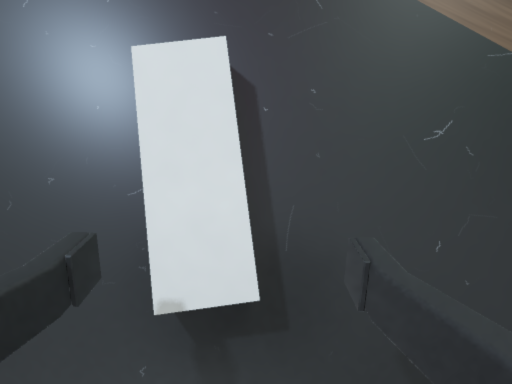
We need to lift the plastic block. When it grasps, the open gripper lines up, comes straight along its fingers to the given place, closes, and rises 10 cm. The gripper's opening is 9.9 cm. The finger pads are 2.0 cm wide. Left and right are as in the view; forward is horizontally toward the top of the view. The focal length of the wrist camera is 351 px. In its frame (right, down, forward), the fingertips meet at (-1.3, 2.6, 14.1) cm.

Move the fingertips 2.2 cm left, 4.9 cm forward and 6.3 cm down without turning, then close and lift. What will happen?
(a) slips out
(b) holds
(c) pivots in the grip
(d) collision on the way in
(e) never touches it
b

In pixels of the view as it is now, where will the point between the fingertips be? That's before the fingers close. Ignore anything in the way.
(194, 171)
